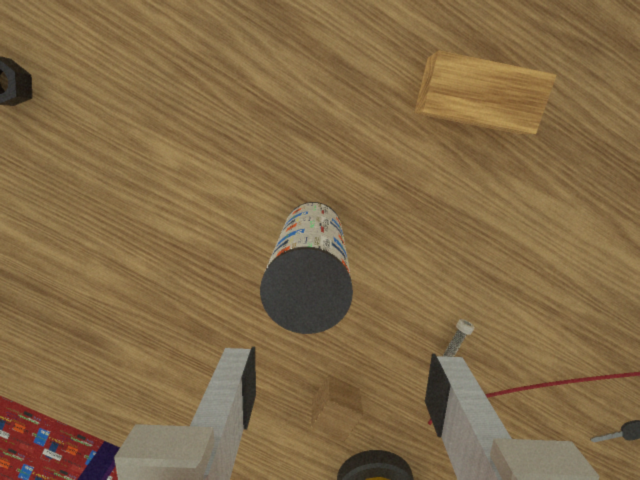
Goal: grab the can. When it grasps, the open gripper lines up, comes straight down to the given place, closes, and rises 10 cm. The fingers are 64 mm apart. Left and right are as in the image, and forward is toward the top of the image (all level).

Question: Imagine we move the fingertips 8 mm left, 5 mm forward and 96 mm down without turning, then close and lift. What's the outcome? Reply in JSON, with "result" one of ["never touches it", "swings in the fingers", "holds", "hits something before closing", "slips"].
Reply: {"result": "hits something before closing"}

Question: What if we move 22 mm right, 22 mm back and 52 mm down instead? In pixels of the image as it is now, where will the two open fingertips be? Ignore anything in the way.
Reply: (317, 342) and (438, 347)

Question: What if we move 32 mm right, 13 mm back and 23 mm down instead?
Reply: (338, 362) and (482, 368)

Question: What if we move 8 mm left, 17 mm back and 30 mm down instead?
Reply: (253, 358) and (390, 364)

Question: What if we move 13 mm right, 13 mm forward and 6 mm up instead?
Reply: (287, 351) and (473, 358)
